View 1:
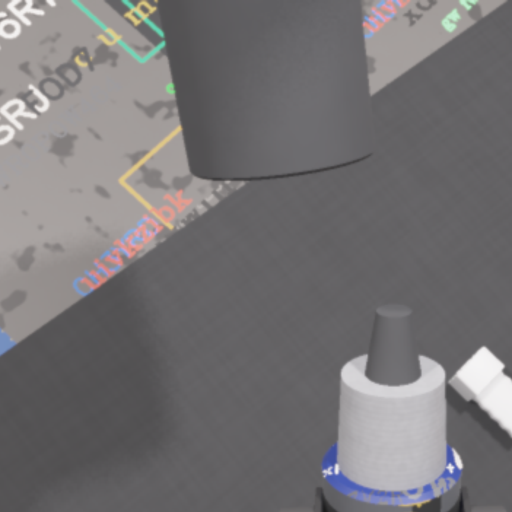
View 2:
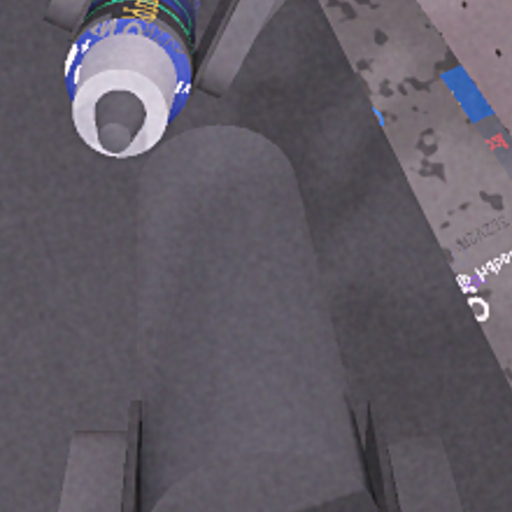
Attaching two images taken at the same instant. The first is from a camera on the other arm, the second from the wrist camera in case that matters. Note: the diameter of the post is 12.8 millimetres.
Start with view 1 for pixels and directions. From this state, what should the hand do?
Tilt the held object's tail end 6° to the right, pivoting on its leading end. Move the held object 0.0106 m to the right and 0.0059 m away from the viewer. Then guide it straight on.
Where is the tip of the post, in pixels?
(394, 310)
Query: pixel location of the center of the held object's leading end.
(283, 161)
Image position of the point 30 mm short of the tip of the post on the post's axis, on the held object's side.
(398, 4)
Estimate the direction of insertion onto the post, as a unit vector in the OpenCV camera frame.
[0.00, 0.91, 0.42]
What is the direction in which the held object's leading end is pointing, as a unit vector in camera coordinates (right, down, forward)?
[0.10, 0.91, 0.39]
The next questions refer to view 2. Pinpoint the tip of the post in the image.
(114, 138)
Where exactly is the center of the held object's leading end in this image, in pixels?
(216, 196)
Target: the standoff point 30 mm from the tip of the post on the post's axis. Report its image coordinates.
(85, 266)
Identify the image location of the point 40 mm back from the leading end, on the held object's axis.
(251, 462)
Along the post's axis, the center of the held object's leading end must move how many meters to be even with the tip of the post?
0.0171 m
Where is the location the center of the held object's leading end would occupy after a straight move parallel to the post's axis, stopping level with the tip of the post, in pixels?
(219, 131)
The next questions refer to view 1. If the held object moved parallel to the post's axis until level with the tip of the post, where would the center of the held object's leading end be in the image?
(291, 333)
